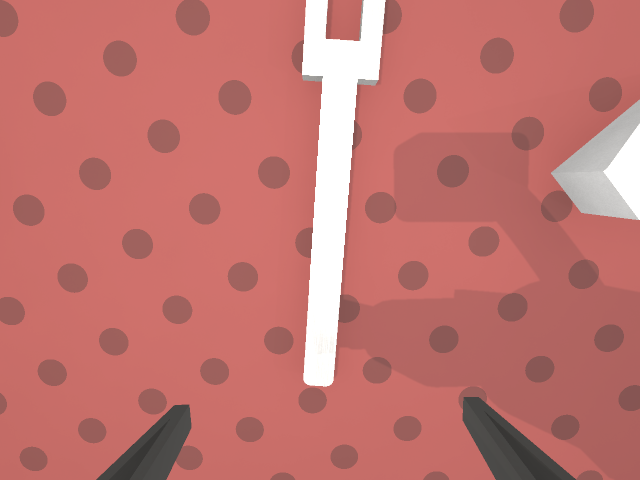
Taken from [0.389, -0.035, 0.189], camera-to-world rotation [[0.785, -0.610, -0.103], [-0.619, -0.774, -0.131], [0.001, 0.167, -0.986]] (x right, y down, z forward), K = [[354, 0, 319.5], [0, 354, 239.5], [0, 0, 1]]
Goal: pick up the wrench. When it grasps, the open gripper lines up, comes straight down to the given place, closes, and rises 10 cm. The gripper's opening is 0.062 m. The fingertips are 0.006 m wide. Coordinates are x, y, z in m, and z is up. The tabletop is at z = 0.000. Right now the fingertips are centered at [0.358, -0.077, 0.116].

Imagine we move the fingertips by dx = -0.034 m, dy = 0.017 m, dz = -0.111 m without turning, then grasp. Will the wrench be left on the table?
Yes

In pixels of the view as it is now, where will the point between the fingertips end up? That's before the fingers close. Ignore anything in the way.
[253, 292]

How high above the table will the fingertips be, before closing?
0.005 m
